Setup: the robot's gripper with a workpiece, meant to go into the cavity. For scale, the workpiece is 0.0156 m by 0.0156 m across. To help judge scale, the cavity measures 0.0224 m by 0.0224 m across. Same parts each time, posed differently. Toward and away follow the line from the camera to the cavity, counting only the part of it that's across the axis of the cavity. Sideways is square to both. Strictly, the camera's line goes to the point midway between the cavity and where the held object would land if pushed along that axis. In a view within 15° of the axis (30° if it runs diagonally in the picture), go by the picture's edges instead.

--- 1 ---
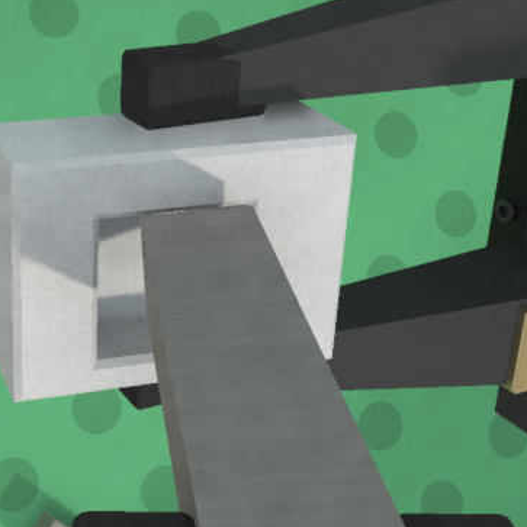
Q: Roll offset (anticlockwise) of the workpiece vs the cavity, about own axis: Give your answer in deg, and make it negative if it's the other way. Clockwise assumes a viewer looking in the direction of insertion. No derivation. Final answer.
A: 5

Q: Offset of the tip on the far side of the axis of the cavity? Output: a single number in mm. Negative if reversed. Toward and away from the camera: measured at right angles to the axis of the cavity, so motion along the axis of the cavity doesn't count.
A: -2.2

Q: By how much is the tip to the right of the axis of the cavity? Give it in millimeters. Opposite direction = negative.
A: 5.0

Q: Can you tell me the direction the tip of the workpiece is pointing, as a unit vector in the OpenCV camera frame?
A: [0.01, -0.35, 0.94]

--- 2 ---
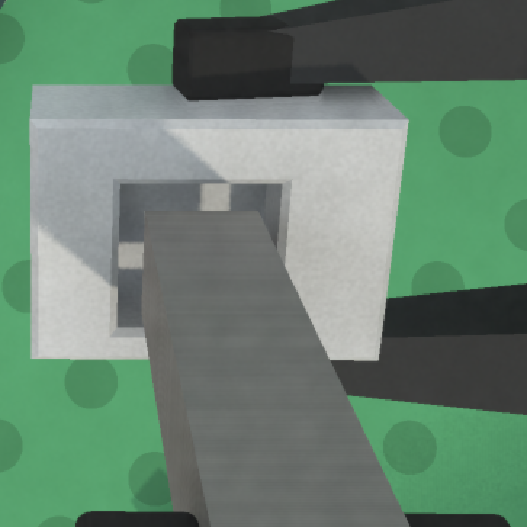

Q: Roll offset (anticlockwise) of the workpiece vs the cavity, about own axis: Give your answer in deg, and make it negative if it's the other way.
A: 0

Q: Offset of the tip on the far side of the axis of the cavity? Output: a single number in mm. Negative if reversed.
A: 0.0

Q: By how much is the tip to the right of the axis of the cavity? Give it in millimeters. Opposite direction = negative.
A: 0.0

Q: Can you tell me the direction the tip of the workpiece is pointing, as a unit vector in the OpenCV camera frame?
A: [0.01, -0.35, 0.94]

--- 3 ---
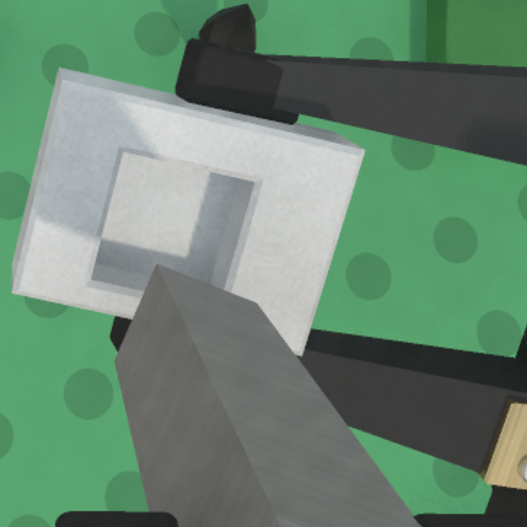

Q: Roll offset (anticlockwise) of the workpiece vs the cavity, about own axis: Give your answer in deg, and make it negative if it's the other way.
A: -9

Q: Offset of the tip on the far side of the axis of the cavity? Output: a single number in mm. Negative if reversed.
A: 6.4

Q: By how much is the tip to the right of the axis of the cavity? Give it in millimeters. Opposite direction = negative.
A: -4.8

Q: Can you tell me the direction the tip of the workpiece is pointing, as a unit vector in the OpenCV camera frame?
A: [-0.01, -0.19, 0.98]

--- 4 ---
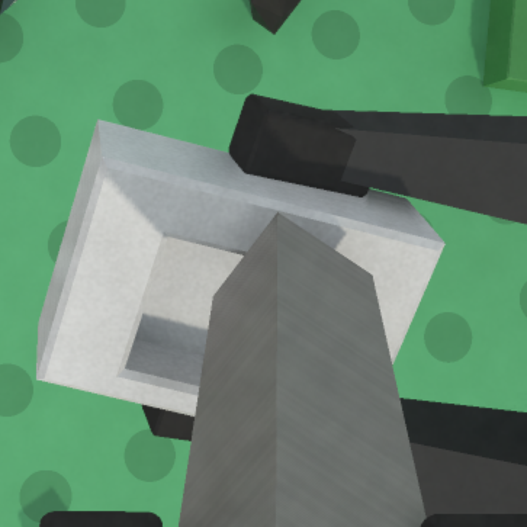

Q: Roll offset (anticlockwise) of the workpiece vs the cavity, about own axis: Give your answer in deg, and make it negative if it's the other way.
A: -17

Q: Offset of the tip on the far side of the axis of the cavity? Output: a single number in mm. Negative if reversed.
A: -4.4

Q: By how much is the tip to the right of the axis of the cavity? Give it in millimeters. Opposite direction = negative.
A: 11.6

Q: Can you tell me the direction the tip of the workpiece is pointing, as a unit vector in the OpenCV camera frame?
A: [0.21, -0.30, 0.93]

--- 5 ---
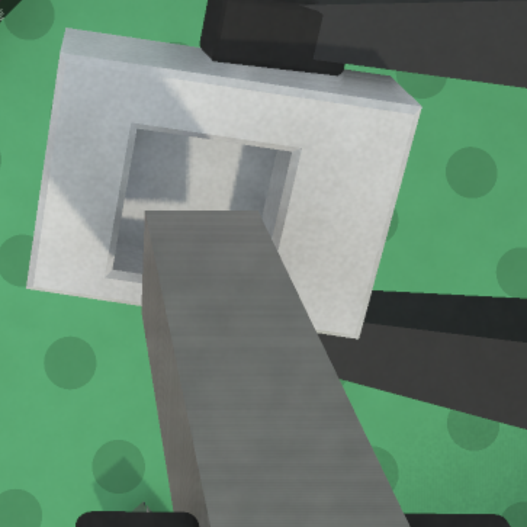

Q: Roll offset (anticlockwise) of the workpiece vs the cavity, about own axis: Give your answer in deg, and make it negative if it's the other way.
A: 8

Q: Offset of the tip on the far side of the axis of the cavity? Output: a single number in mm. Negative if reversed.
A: 4.1

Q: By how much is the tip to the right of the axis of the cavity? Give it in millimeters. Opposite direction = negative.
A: -1.5

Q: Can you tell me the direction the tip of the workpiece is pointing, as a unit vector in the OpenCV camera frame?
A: [0.01, -0.35, 0.94]

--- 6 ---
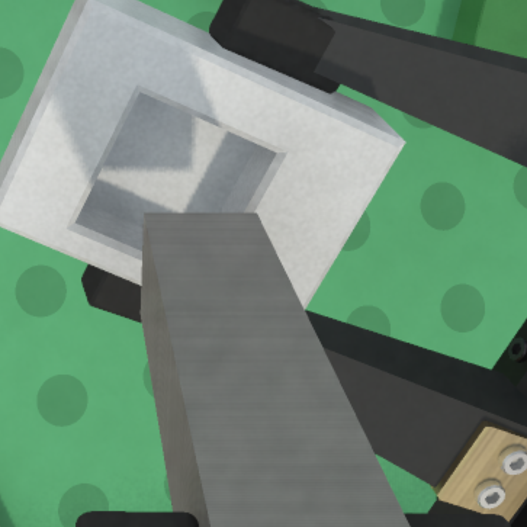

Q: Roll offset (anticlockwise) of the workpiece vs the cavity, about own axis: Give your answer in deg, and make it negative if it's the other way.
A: 24

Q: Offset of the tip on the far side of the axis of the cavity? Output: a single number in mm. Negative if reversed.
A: 7.4

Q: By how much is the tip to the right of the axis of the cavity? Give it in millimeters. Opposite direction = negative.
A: 0.1

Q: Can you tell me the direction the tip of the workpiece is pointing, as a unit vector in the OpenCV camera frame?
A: [0.01, -0.35, 0.94]

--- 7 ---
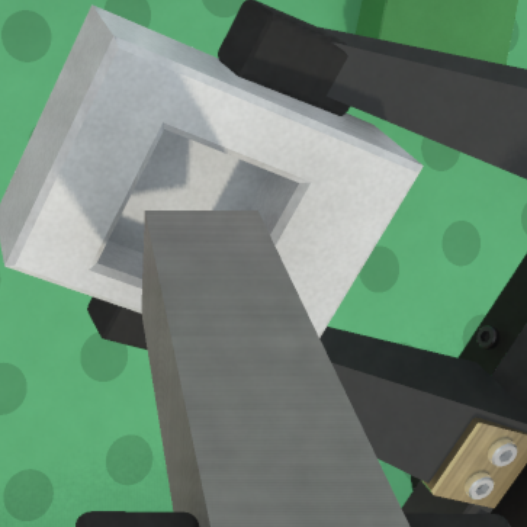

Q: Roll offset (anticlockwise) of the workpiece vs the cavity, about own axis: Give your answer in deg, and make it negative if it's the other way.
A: 24

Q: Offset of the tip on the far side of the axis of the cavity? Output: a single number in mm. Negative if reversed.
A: 1.7

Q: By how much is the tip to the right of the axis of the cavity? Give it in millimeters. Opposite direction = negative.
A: -2.6

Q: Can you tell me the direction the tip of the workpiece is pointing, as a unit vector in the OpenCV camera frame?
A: [0.01, -0.35, 0.94]
